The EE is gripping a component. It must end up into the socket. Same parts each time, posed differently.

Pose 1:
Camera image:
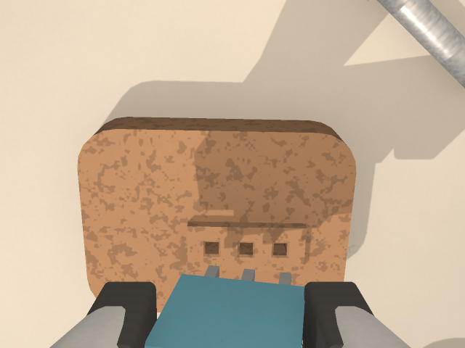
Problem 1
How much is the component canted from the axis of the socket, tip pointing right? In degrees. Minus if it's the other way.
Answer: +11
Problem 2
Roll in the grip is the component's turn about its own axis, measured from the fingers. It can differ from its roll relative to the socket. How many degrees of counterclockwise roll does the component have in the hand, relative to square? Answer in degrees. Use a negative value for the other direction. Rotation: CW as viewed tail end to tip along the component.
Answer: 0
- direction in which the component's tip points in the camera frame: [0.19, -0.32, 0.93]

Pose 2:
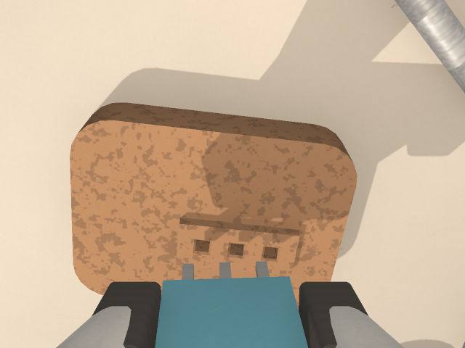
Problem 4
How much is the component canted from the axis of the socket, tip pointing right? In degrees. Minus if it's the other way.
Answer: -3
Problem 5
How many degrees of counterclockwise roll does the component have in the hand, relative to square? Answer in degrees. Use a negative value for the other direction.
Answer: 0
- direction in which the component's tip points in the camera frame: [-0.05, -0.42, 0.90]

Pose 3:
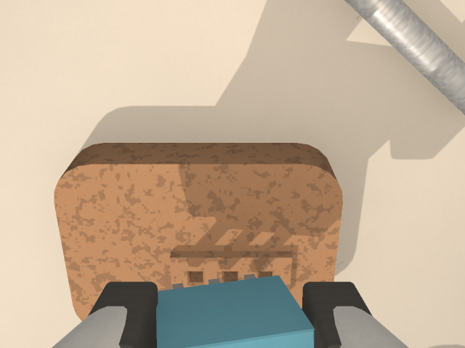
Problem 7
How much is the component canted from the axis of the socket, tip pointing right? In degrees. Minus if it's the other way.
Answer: -9
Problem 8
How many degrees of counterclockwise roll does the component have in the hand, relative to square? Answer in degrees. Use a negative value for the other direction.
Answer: +4
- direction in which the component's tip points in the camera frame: [-0.16, -0.18, 0.97]

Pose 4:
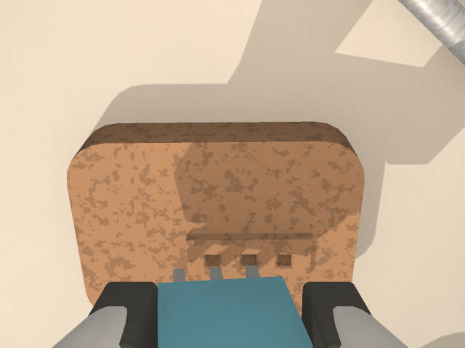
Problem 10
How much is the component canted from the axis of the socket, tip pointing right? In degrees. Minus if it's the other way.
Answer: -8
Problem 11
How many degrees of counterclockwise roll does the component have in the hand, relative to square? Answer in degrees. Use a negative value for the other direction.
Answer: -2
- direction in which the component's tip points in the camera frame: [-0.14, -0.35, 0.92]

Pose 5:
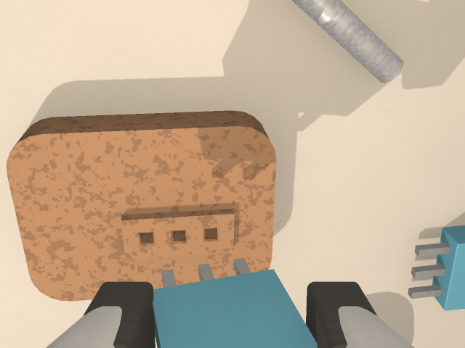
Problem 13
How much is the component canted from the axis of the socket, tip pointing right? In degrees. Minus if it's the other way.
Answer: -8
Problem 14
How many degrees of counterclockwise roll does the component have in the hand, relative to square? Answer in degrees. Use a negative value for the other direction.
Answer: 0
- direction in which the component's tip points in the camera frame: [-0.26, -0.41, 0.88]

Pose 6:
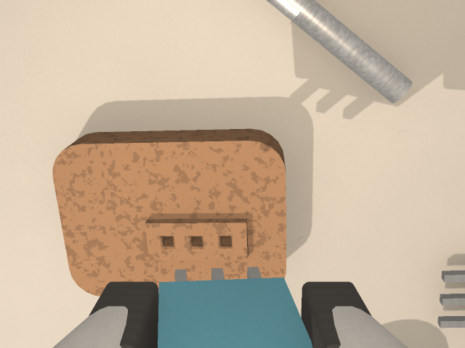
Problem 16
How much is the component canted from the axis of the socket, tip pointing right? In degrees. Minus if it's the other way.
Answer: -11
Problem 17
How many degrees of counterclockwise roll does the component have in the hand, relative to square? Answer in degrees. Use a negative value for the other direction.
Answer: -2
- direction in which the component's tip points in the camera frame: [-0.13, -0.34, 0.93]
